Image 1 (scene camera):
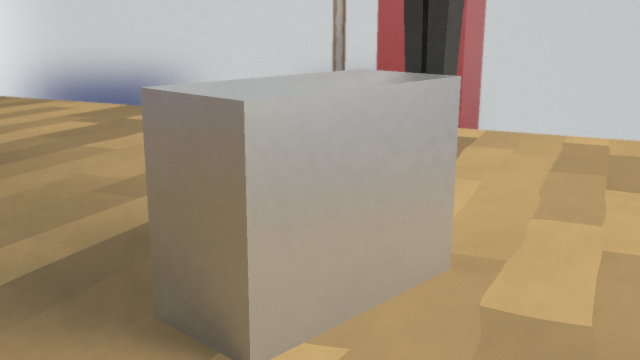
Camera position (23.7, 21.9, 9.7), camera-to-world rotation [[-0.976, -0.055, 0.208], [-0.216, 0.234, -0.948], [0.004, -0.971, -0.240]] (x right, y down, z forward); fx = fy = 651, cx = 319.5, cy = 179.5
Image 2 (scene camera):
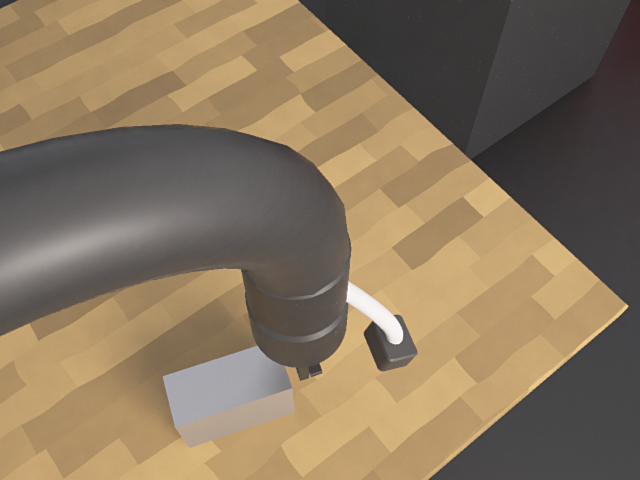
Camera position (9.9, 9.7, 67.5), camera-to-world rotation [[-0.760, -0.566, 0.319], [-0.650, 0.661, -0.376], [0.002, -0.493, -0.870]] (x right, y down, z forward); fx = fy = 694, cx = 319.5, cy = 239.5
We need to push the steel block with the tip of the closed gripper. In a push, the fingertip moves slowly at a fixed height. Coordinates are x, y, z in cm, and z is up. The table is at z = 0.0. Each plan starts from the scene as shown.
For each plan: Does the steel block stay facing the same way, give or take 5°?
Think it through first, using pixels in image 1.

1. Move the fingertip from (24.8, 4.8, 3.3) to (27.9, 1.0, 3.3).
Center of mass: (316, 190)
Path: (414, 256) to (330, 211)
The line of the push goes through the center of mass.
That leaves almost no lever to turn it.
Answer: Yes

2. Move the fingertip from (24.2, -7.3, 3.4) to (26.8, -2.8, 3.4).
Center of mass: (316, 190)
Path: (449, 162) to (378, 183)
The line of the push goes through the center of mass.
That leaves almost no lever to turn it.
Answer: Yes
